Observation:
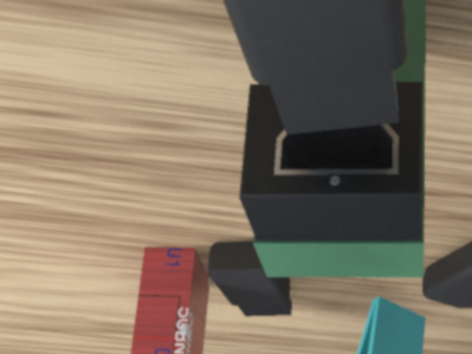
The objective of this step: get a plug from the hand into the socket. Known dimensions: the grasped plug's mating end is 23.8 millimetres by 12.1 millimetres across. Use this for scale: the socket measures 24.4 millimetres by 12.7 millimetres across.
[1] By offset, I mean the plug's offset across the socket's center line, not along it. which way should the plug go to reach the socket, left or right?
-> left
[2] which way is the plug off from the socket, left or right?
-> right
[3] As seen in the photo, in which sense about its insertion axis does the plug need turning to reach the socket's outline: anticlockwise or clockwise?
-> clockwise
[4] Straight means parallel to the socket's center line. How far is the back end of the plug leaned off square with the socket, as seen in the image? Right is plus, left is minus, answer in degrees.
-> -3°
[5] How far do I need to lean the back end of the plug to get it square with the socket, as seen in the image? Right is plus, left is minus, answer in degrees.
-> 3°
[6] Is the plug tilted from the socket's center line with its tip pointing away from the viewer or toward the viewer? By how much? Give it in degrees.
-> Toward, 1°
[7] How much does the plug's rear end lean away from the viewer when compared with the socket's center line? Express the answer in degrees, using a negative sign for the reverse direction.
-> 1
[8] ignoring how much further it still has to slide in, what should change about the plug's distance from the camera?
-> make it closer
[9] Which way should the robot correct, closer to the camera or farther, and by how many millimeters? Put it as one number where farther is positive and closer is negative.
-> -4.7 mm
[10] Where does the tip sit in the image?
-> (341, 105)
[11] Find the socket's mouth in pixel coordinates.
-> (337, 144)
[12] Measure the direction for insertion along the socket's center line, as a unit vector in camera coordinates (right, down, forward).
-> [0.07, 0.33, 0.94]
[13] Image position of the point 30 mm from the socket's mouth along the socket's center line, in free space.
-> (321, 50)
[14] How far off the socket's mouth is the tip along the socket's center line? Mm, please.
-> 6.8 mm
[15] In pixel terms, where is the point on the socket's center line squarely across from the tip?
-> (334, 125)
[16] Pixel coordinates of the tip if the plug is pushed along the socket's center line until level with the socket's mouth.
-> (344, 124)
